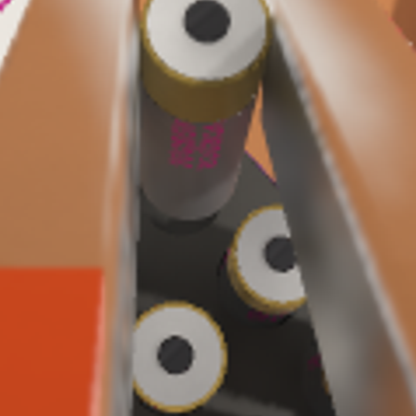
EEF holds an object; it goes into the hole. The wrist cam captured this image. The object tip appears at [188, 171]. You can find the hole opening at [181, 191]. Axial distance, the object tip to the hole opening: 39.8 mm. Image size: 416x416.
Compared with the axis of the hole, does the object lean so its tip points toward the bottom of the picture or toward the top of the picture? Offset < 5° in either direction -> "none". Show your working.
Tip at [188, 171]
50 mm back along its center line: [206, 23]
If it were straight, that would be at [201, 76]
The difference has a component of 53.9 px toward the top of the picture
At about 9.07 px/mm, that's 53.9 / 9.07 = 5.9 mm
Its top leans asin(5.9 / 50) = 7° that way, so its tip points toward the bottom of the picture
So: down
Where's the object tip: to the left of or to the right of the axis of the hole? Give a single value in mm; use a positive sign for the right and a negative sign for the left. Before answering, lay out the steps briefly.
Tip at [188, 171], hole at [181, 191]
Gap along the axis ≈ 39.8 mm
Pushed straight in, it lands at [181, 216]
Its miss has a component of 0.6 px to the right
Scale that way ≈ 5.63 px/mm
Offset = 0.6 / 5.63 = 0.1 mm
So: 0.1
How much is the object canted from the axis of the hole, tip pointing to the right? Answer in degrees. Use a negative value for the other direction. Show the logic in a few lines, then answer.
Tip at [188, 171]
50 mm back along its center line: [206, 23]
If it were straight, that would be at [201, 76]
The difference has a component of 6.9 px to the right
At about 9.4 px/mm, that's 6.9 / 9.4 = 0.7 mm
Its top leans asin(0.7 / 50) = 1° that way, so its tip points to the left
So: -1
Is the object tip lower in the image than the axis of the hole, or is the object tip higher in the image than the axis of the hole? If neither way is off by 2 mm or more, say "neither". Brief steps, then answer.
Tip at [188, 171], hole at [181, 191]
Gap along the axis ≈ 39.8 mm
Pushed straight in, it lands at [181, 216]
Its miss has a component of 25.1 px toward the bottom of the picture
Scale that way ≈ 5.76 px/mm
Offset = 25.1 / 5.76 = 4.4 mm
So: lower
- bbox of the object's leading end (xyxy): [138, 124, 236, 220]
